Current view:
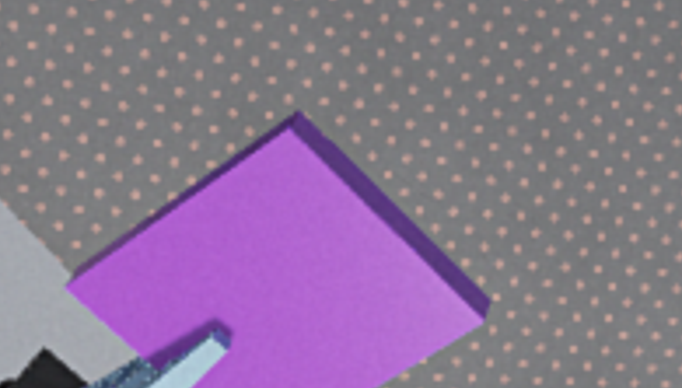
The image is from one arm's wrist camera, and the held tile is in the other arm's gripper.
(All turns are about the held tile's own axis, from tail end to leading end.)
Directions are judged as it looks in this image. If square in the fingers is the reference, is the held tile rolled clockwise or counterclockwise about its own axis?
Counterclockwise

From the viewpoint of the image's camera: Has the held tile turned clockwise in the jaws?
No

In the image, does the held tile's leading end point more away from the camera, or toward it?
Toward

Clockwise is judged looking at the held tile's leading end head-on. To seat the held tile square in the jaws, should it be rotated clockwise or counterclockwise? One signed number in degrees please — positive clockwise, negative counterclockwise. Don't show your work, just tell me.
5
